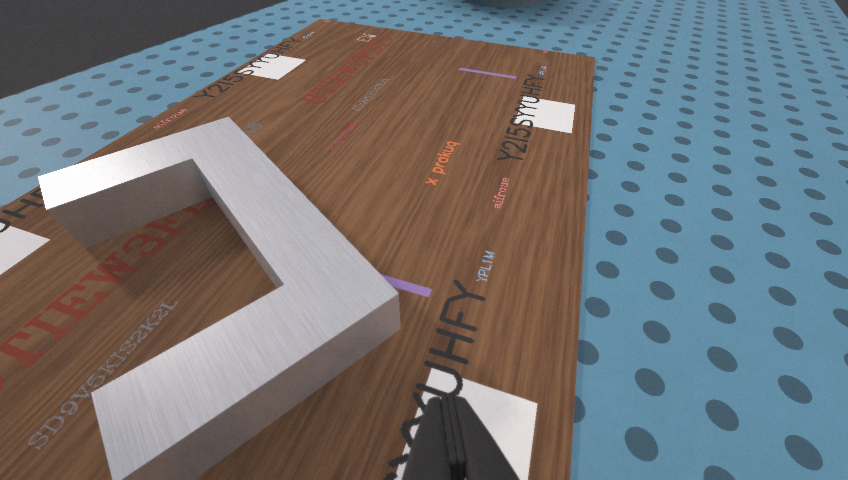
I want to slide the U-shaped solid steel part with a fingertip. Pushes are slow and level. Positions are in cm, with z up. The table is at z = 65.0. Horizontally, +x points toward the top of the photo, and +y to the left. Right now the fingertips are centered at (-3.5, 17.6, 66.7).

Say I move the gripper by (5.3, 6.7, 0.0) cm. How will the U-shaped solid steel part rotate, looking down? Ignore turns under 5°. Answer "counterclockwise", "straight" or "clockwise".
straight

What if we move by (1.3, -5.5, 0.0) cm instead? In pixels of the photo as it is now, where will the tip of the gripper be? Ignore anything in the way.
(610, 363)

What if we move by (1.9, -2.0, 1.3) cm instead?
(508, 327)
